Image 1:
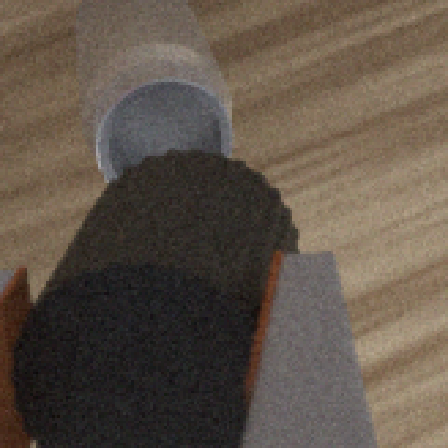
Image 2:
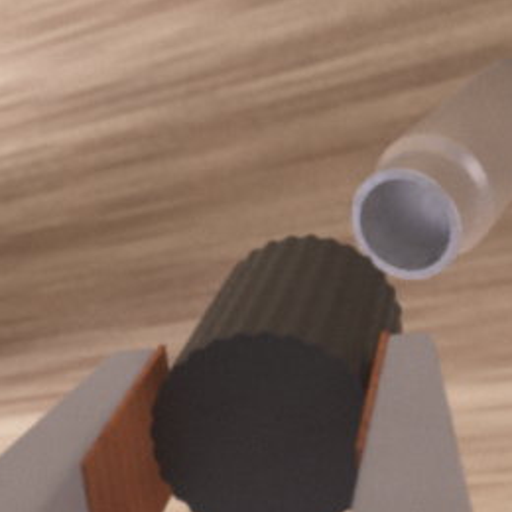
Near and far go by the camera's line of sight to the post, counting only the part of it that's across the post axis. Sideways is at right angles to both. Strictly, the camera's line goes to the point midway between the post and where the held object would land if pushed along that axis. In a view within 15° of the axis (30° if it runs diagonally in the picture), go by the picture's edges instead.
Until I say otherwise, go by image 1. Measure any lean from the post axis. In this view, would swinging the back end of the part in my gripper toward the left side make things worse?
Yes
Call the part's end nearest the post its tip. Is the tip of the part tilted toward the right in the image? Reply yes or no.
yes
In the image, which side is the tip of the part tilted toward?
Right
